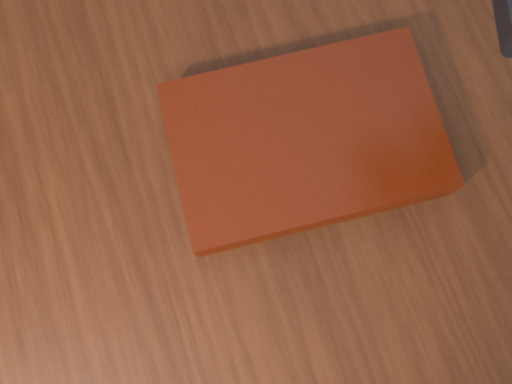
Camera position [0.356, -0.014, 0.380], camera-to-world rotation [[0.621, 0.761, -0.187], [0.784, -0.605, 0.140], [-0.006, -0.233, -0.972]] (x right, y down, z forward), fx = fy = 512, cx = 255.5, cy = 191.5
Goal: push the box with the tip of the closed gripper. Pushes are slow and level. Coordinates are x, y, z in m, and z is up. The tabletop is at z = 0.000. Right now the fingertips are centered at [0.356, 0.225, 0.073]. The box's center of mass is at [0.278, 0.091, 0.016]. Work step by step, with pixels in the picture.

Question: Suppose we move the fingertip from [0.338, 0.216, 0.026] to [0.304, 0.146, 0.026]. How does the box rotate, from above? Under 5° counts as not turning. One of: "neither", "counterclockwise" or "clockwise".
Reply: Center of mass: [304, 140]
Path: [486, 96] to [386, 118]
The line of the push goes through the center of mass.
That leaves almost no lever to turn it.
Answer: neither
